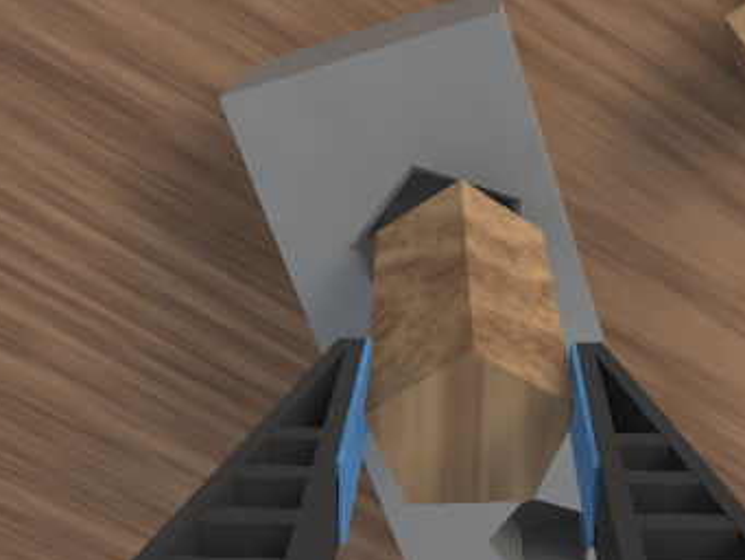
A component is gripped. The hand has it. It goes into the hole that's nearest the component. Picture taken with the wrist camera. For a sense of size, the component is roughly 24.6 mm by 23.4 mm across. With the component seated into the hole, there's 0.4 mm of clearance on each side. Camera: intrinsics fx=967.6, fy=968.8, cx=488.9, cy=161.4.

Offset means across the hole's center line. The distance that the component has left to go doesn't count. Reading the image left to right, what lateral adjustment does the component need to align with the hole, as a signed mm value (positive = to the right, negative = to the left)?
-2.7 mm

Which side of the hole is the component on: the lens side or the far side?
the lens side

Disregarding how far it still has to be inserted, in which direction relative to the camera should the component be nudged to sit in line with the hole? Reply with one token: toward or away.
away

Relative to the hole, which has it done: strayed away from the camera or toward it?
toward

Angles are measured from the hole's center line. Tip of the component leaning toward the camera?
Yes

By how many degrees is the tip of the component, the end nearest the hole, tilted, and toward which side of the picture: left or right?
4° to the left

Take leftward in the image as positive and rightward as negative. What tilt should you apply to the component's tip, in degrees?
-4°

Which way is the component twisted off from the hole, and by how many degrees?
Clockwise, 19°
